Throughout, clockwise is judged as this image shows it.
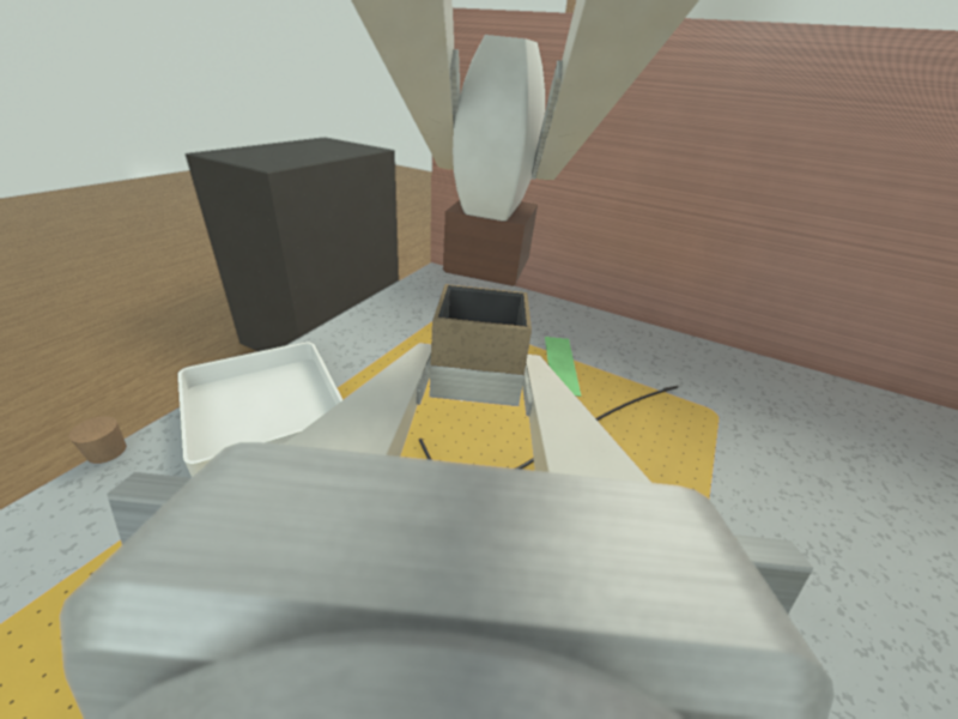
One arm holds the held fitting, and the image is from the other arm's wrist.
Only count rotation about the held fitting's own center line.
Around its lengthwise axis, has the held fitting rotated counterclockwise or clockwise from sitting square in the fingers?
Clockwise

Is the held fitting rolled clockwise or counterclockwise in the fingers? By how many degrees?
12.1° clockwise
